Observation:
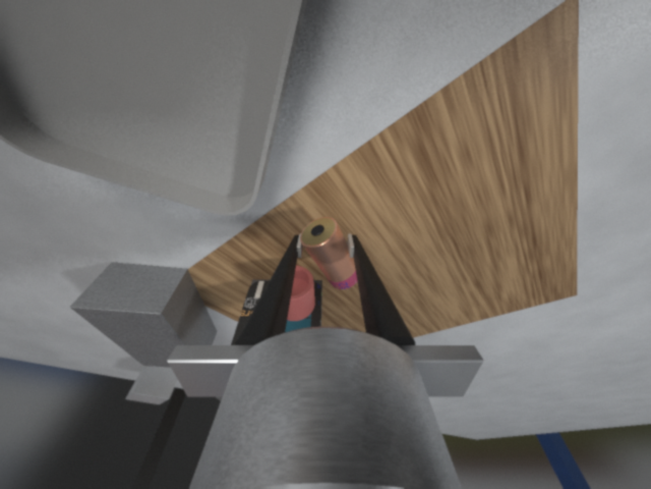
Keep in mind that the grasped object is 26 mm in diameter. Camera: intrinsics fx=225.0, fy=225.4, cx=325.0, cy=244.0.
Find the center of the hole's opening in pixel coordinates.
x=292, y=281
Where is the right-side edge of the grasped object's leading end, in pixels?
x=360, y=270
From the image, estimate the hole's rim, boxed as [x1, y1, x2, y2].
[274, 268, 309, 296]
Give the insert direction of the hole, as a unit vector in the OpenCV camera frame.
[0.00, 0.72, 0.69]
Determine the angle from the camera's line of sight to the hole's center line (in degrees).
38°
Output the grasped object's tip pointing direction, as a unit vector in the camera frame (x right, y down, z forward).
[0.40, 0.64, 0.65]
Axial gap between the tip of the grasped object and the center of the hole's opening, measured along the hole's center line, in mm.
7.0 mm
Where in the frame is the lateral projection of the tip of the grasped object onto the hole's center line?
x=291, y=275
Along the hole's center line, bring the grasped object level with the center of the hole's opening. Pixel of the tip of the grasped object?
x=344, y=280
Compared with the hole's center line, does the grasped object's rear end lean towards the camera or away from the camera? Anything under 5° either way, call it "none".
none
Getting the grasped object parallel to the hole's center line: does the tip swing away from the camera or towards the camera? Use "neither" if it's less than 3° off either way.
neither
